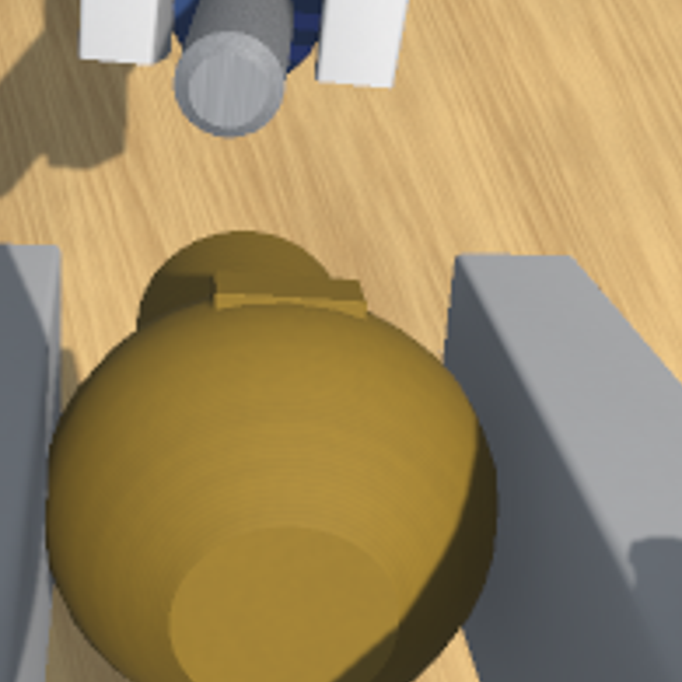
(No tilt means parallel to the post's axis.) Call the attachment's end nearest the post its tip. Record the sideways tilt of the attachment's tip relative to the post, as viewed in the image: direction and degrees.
Left, 7°
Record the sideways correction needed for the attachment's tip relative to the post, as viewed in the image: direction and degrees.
Right, 7°
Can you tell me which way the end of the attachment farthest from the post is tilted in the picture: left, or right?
Right
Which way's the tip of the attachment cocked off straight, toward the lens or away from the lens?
Away
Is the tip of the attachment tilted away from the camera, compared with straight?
Yes
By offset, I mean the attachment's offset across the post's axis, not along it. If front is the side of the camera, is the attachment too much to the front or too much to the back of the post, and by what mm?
Too much to the back, 4.2 mm.
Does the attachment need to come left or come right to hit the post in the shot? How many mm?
Left, 5.2 mm
